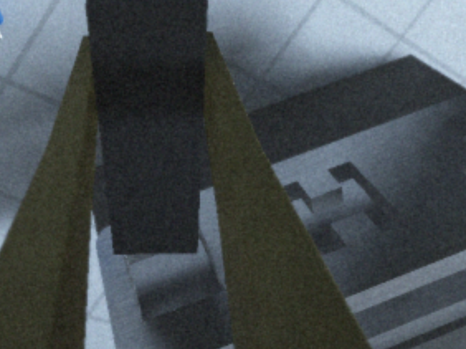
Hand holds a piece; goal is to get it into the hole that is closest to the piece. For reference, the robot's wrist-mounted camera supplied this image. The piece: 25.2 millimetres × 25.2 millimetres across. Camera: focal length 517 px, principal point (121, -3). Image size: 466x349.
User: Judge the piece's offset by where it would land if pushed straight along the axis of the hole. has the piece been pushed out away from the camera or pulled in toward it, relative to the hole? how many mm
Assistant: pushed out away from the camera, 7.8 mm
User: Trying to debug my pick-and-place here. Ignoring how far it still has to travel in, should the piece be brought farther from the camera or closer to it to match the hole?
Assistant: Closer
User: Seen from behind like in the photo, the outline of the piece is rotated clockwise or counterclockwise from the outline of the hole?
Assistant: clockwise
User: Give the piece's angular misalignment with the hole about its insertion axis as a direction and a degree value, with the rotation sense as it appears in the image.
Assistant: clockwise 15 deg
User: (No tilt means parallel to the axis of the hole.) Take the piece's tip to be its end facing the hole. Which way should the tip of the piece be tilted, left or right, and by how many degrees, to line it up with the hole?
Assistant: Right, 9 degrees
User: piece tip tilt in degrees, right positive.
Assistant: -9
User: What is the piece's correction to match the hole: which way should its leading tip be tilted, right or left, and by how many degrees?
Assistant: Right, 9 degrees
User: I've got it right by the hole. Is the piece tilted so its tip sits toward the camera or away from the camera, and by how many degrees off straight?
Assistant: Tip away from the camera, 12°
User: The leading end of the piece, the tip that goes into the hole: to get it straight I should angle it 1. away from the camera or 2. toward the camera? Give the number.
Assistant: 2
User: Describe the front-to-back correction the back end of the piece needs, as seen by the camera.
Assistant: Leaning away from the camera
